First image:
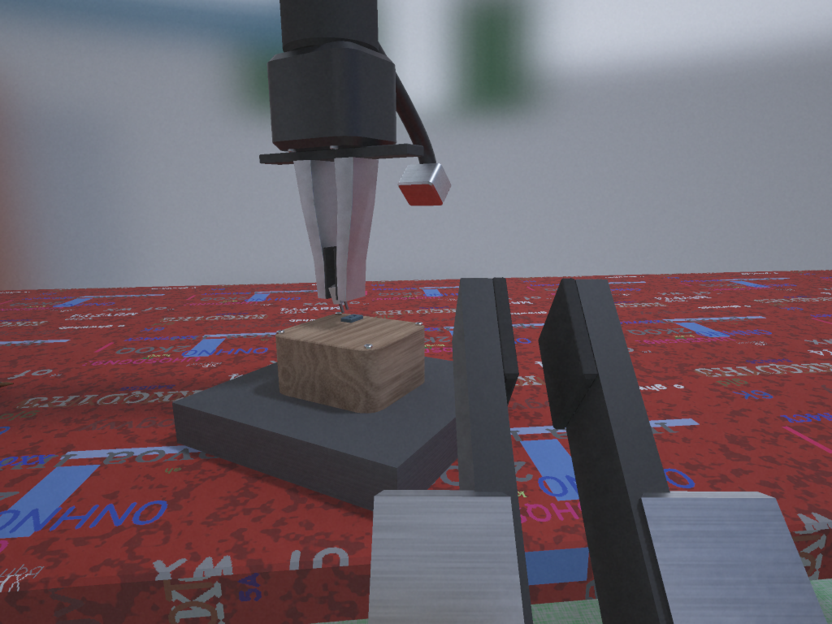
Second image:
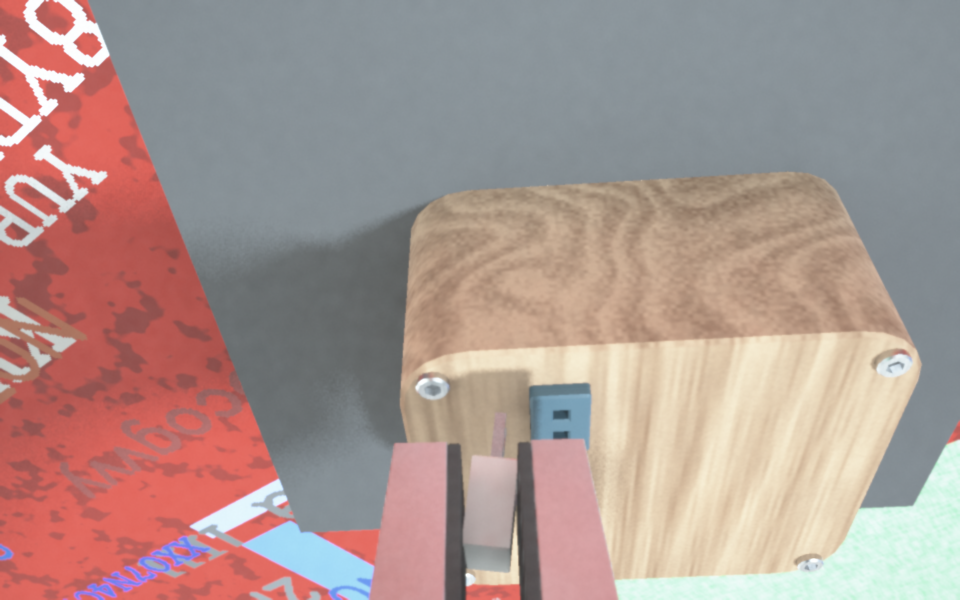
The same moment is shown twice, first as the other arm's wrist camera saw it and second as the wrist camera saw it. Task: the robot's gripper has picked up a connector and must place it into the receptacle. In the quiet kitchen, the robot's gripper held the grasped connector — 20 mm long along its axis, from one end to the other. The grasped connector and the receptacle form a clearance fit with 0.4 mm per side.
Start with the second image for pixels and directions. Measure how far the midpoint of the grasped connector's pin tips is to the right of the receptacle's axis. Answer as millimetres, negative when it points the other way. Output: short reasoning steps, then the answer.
Tip at (501, 422), receptacle at (560, 426)
Gap along the axis ≈ 1.9 mm
Pushed straight in, it lands at (500, 411)
Its miss has a component of 58.9 px left
Scale that way ≈ 6.9 px/mm
Offset = 58.9 / 6.9 = 8.5 mm
Answer: -8.5
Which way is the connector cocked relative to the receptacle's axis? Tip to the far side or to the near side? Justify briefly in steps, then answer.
Tip at (501, 422)
10 mm back along its center line: (493, 490)
If it were straight, that would be at (503, 482)
The difference has a component of 9.0 px to the far side
At about 4.14 px/mm, that's 9.0 / 4.14 = 2.2 mm
Its rear end leans asin(2.2 / 10) = 13° that way, so its tip points to the near side
Answer: near side
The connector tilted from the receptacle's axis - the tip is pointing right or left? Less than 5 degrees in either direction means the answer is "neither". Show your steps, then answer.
Tip at (501, 422)
10 mm back along its center line: (493, 490)
If it were straight, that would be at (503, 482)
The difference has a component of 10.5 px left
At about 7.41 px/mm, that's 10.5 / 7.41 = 1.4 mm
Its rear end leans asin(1.4 / 10) = 8° that way, so its tip points right
Answer: right
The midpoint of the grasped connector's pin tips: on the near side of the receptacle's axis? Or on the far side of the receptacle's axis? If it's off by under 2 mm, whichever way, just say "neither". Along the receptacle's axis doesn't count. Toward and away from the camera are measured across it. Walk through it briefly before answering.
The second image: tip at (501, 422), receptacle at (560, 426)
The first image: tip at (345, 311), receptacle at (351, 316)
Let g be the gap along the axis, d the offset away from the second image's camera, and s the offset to the right in the second image
s ≈ -8.5 mm
In the second image it looks -1.4 mm out along the axis: 0.8 g + 0.59 d + 0.02 s = -1.4
In the first image it looks 3.8 mm out along the axis: 0.97 g - 0.18 d - 0.13 s = 3.8
Solving: g = 1.9 mm, d = -4.7 mm
Answer: near side
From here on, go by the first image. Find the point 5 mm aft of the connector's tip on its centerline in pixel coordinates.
(343, 304)
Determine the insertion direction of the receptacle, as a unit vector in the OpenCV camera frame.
[0.01, 0.97, 0.22]
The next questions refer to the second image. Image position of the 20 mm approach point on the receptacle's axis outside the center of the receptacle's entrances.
(573, 551)
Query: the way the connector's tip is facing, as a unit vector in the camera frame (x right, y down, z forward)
[0.11, -0.84, 0.53]
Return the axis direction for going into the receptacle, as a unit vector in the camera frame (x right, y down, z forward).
[-0.01, -0.70, 0.71]
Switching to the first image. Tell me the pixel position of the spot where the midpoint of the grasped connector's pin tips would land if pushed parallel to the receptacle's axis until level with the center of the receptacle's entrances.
(345, 313)
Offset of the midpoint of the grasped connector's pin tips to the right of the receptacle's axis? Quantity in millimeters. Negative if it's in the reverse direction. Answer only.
-4.3
